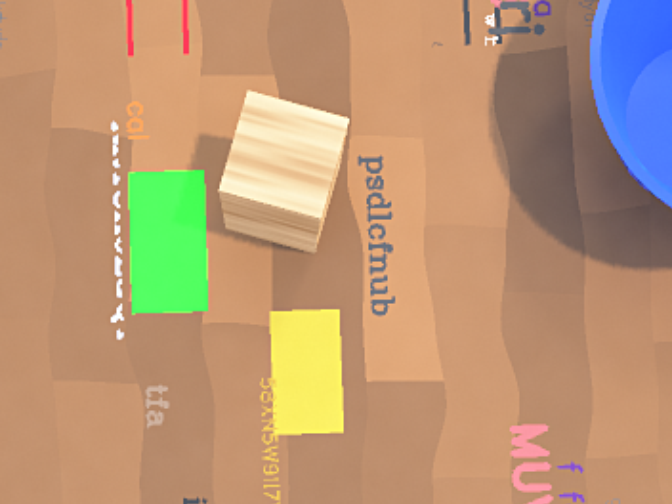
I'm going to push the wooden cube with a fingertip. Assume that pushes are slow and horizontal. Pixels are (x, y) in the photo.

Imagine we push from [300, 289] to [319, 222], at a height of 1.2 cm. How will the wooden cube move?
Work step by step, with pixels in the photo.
In the photo, it goes mostly up.
The center of mass is at [283, 177]. Projected to the push's height, it's at [283, 185].
The push's line passes right of the center of mass.
Pushing up, right of the center of mass, turns it counterclockwise.
Answer: It slides, and turns counterclockwise by about 30° (seen from above).
